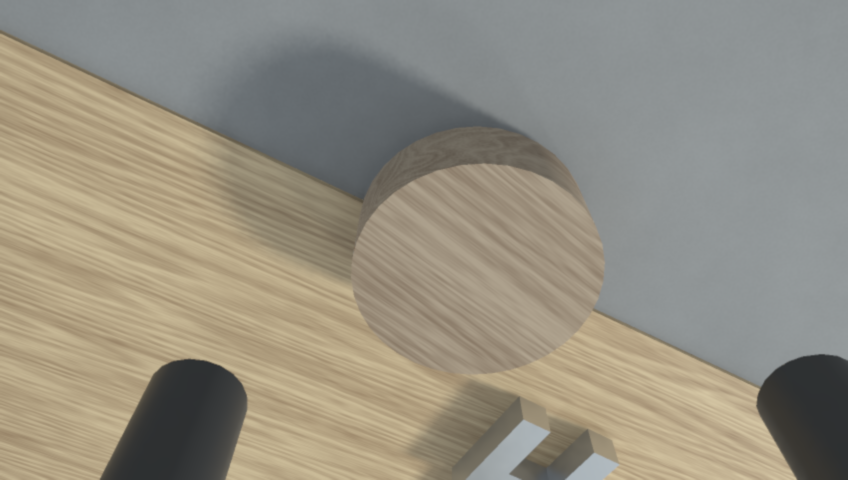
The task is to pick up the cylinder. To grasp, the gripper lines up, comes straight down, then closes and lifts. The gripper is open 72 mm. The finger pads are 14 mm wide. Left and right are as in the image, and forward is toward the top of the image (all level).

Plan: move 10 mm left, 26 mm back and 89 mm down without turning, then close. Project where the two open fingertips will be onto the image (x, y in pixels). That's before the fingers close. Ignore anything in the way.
(298, 233) and (559, 231)

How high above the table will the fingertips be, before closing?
12 mm

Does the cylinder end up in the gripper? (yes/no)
no

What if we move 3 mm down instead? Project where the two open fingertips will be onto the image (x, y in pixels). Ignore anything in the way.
(253, 376) and (745, 373)
